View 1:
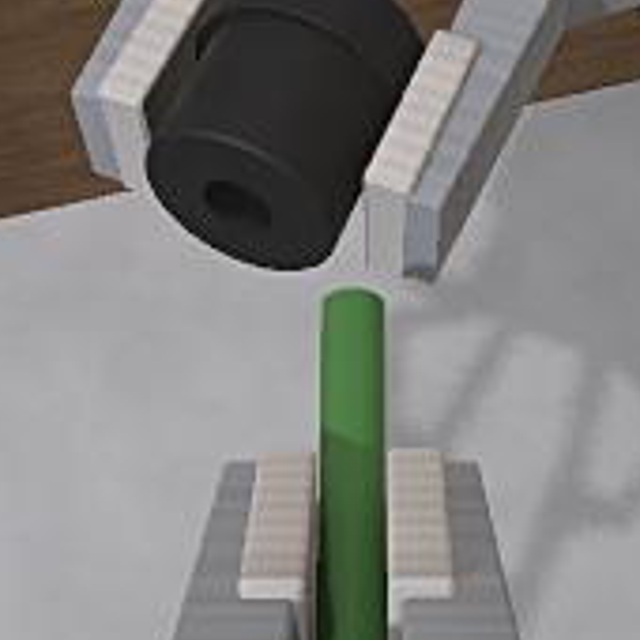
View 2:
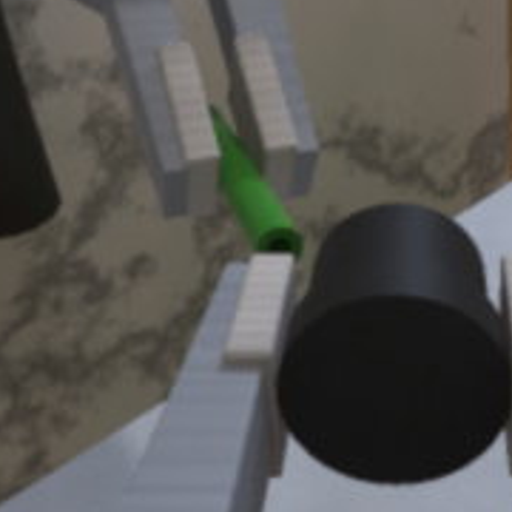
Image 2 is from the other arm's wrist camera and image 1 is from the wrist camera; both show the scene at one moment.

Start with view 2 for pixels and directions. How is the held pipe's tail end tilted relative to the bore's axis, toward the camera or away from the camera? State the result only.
Away
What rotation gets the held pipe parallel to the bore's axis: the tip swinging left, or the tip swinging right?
Left
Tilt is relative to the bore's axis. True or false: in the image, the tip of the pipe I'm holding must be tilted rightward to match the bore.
False
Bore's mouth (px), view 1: (238, 207)
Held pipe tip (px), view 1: (353, 304)
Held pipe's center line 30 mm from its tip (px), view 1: (351, 591)
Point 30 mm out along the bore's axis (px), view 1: (108, 449)
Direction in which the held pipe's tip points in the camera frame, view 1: [-0.01, -0.91, 0.42]
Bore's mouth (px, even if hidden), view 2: (398, 279)
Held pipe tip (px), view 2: (280, 248)
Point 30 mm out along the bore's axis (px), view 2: (402, 178)
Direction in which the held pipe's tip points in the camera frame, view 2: [0.37, 0.44, -0.82]
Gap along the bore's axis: 7 mm
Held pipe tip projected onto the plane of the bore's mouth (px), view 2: (273, 275)
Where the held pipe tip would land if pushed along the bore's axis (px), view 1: (378, 250)
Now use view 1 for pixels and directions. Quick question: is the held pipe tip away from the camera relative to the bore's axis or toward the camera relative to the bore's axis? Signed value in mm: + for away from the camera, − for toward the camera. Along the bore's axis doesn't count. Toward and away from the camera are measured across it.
-5
